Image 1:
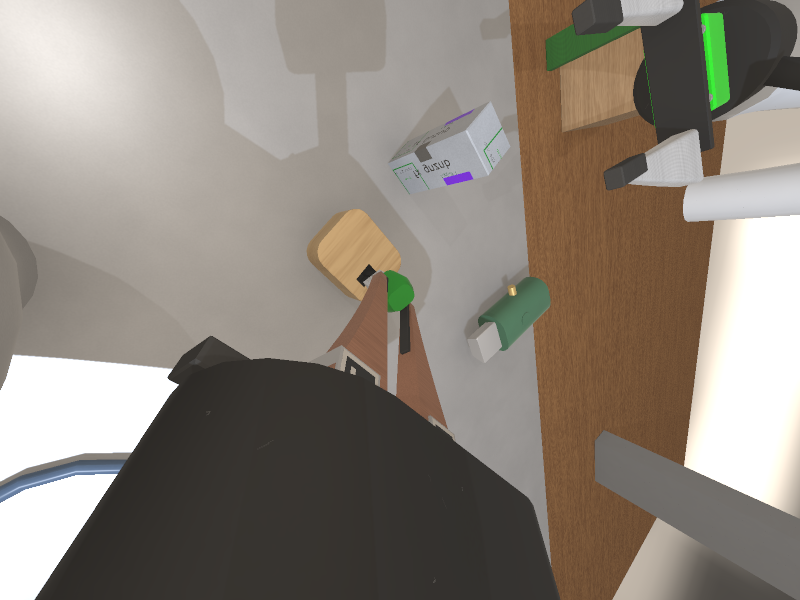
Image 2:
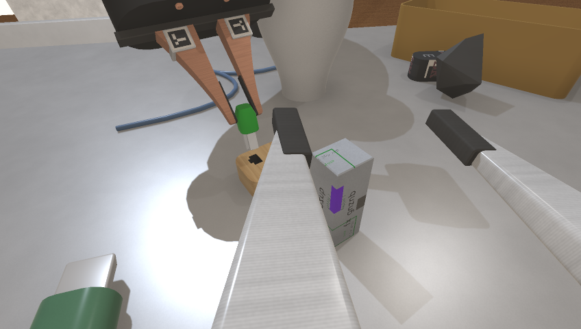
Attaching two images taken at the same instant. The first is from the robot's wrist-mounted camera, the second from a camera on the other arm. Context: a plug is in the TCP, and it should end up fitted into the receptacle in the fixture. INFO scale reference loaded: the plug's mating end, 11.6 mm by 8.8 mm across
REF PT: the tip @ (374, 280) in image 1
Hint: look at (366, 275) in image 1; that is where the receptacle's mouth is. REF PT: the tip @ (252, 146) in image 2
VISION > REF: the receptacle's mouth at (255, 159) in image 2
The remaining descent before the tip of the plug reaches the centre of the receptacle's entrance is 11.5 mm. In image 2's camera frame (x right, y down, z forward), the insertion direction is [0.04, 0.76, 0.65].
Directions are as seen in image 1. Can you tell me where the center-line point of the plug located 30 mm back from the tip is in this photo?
(398, 295)

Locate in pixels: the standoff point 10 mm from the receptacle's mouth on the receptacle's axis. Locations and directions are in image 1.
(375, 277)

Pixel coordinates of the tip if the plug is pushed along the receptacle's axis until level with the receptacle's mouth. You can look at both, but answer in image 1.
(364, 278)

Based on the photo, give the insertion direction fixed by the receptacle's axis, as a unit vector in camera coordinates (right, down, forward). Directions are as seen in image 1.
[-0.54, -0.15, 0.83]

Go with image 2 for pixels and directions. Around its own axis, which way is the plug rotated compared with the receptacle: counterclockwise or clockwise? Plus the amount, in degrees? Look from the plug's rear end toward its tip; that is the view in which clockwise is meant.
Clockwise, 9°

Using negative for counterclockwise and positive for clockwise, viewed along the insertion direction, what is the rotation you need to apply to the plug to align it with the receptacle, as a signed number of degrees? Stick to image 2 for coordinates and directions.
-9°

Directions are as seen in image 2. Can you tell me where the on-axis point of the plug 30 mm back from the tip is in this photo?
(244, 111)

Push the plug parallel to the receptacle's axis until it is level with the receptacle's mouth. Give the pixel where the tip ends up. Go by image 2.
(254, 157)

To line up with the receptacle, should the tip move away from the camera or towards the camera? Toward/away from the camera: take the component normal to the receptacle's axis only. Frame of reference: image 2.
Towards

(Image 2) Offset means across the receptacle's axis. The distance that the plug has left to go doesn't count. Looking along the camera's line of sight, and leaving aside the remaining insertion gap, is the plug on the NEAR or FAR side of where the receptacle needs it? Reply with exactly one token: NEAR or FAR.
FAR

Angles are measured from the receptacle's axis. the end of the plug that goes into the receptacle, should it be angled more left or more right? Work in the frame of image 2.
left

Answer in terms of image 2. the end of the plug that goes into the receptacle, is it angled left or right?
right

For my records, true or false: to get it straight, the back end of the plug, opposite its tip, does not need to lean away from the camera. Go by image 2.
True

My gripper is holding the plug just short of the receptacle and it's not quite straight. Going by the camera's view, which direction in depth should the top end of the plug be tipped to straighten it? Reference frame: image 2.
Toward the camera

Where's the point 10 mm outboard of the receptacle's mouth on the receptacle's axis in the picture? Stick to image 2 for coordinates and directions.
(254, 149)

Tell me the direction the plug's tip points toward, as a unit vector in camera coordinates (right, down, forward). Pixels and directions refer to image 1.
[-0.41, -0.29, 0.86]
